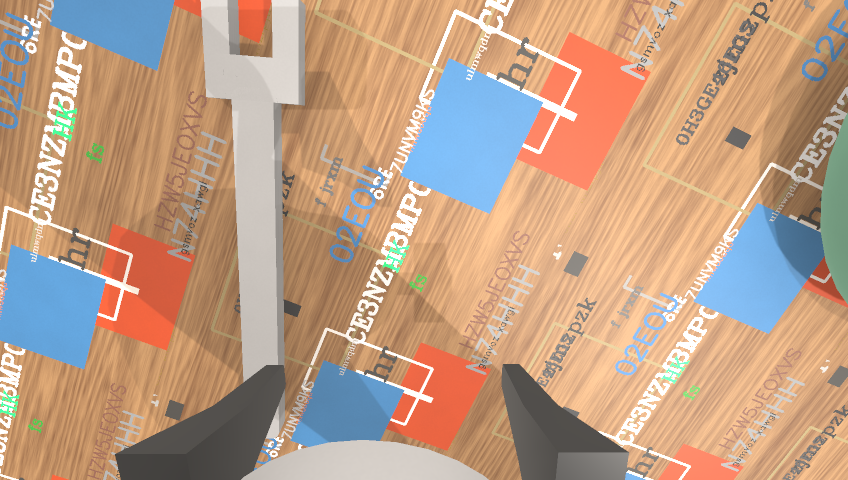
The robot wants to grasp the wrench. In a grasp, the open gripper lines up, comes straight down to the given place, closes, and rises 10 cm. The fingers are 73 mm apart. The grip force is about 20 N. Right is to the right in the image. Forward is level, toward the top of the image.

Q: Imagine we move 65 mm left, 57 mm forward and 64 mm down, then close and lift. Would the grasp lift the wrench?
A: No.

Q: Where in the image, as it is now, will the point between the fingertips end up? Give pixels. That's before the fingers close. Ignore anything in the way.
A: (255, 180)

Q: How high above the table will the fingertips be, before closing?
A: 14 mm

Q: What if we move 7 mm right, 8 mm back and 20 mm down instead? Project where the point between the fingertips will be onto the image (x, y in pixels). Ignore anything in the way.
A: (416, 362)

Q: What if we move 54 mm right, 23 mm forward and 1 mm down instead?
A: (558, 311)

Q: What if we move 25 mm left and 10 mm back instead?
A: (321, 400)

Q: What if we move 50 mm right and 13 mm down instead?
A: (532, 353)

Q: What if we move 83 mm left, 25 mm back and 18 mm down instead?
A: (185, 404)

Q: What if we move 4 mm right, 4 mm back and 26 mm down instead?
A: (407, 345)

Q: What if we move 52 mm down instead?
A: (401, 308)

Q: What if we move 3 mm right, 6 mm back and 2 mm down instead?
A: (401, 385)
